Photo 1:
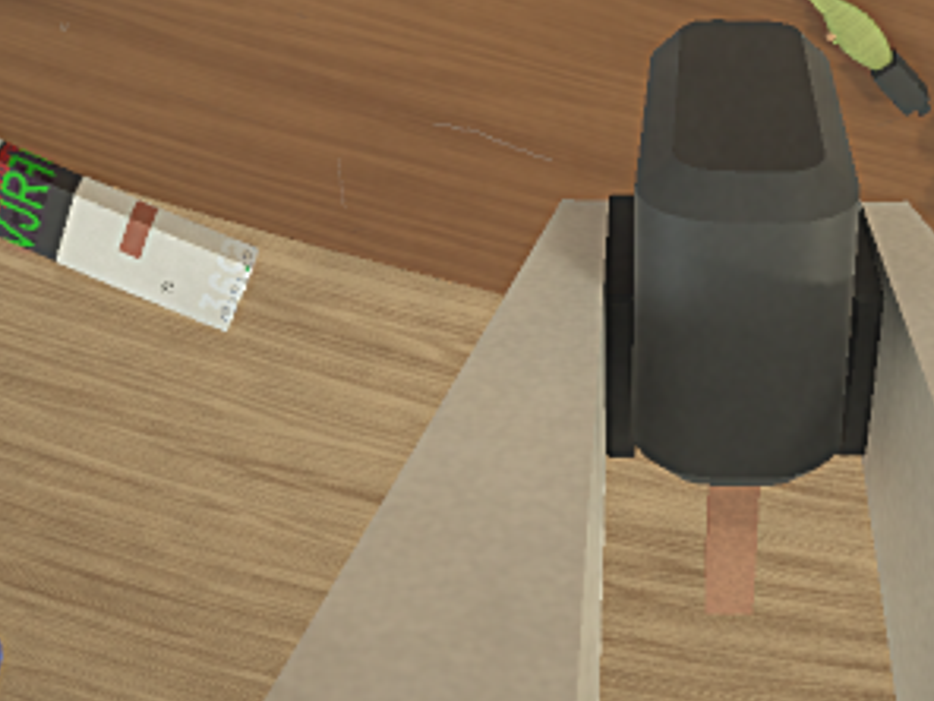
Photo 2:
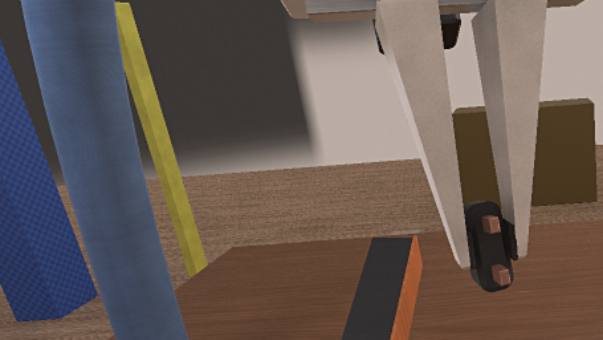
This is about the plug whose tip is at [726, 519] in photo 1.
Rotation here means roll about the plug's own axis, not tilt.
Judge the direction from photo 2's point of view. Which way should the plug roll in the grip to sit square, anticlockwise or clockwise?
Clockwise
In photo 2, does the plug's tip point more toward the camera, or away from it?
Toward
